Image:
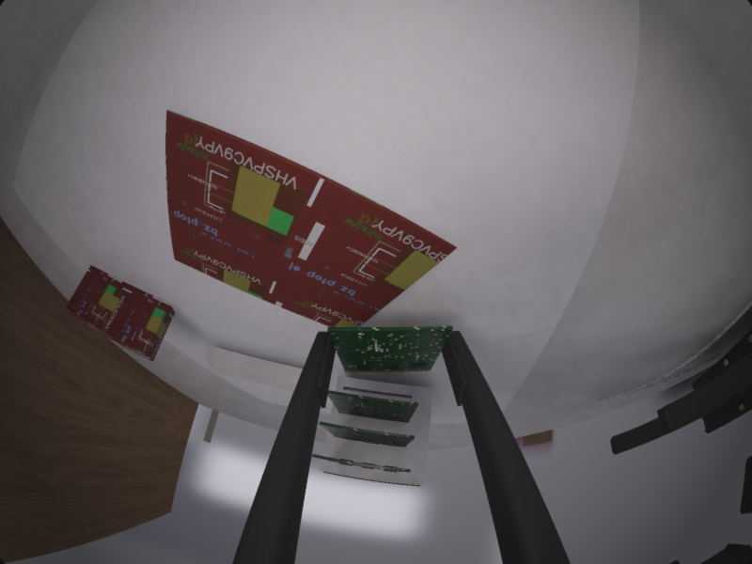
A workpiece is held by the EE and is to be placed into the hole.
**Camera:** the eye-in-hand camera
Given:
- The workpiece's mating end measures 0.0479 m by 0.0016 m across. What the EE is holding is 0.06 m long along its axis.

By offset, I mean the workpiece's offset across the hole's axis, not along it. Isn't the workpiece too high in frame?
Yes

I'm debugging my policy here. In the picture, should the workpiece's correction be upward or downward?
Downward

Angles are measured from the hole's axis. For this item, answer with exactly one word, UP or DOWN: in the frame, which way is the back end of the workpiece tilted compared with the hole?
DOWN

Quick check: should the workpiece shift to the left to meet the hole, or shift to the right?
It should shift to the left.

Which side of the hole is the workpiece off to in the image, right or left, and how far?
Right, 6.2 mm

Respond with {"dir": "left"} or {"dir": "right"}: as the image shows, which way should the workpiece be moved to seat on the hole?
{"dir": "left"}

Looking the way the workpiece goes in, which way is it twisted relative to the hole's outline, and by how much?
Counterclockwise, 8°

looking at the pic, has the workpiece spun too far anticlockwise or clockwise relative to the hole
anticlockwise

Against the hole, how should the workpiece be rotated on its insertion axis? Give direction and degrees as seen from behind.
Clockwise 8°
